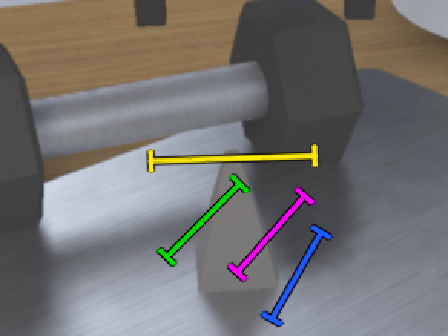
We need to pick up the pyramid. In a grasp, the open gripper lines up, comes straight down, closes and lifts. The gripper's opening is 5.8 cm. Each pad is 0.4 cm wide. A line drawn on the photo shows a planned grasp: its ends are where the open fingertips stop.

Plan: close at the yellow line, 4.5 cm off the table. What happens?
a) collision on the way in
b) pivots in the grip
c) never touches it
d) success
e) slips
d
